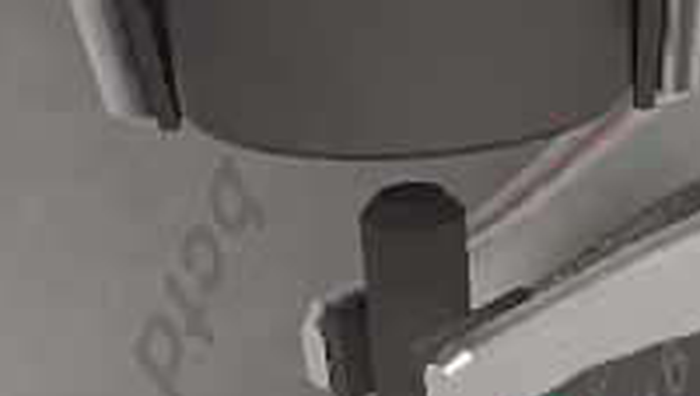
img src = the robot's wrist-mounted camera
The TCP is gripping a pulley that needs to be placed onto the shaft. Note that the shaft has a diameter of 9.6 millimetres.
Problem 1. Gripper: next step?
Shift the pulley 2 mm away from the camera. Then slide it straight on.
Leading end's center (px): (407, 95)
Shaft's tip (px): (410, 192)
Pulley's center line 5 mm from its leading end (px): (402, 31)
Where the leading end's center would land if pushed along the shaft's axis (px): (415, 198)
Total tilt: 0.0°
